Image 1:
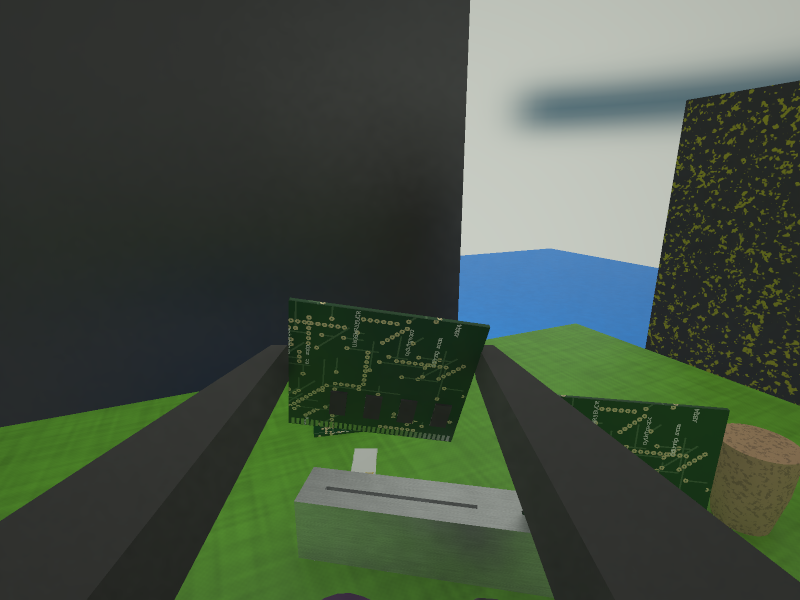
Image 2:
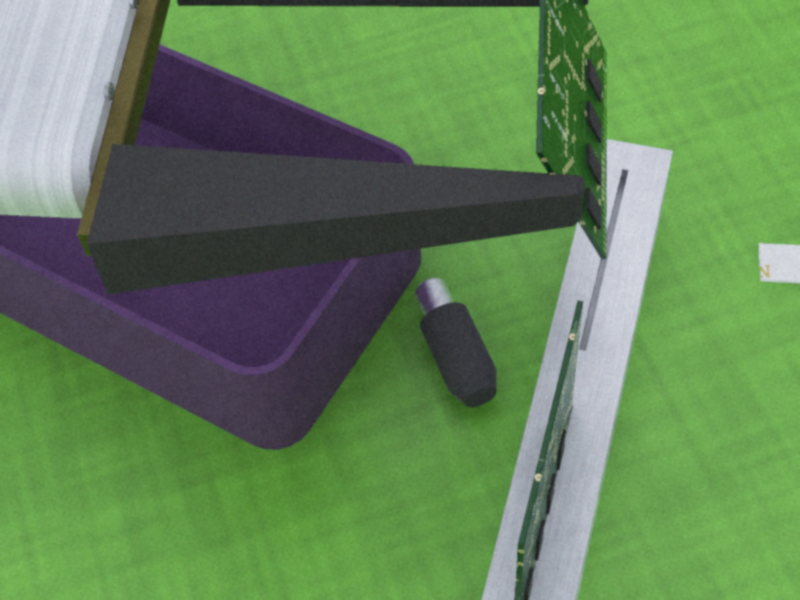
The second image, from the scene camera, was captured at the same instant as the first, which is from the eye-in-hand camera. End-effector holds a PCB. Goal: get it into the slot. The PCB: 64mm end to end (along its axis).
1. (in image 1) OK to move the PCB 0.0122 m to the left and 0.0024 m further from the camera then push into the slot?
No. That move goes the wrong way. Tilt the PCB's top 8° to the left and 19° further from the camera, pivoting on its leading end. Twist it 10° clockwise, as seen from its top. Move the PCB 0.0122 m to the right and 0.0024 m further from the camera. Then slide it straight in.
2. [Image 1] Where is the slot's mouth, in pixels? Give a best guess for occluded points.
(399, 497)
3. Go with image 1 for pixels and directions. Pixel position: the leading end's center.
(370, 431)
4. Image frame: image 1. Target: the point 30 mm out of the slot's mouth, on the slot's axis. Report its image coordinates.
(399, 439)
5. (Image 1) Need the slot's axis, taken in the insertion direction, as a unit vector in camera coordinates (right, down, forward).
[0.00, 0.96, 0.27]
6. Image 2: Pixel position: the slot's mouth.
(604, 256)
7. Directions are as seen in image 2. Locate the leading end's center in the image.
(604, 153)
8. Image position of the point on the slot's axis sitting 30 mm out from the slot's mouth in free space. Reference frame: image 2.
(612, 198)
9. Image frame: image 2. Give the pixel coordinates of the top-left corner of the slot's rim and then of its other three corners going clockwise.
(621, 170), (628, 171), (586, 348), (579, 347)
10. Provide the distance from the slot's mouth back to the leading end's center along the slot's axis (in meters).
0.0361
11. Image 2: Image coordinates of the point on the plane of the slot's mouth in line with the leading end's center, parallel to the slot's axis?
(596, 224)
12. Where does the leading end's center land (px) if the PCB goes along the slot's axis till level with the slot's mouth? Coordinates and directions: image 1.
(372, 501)
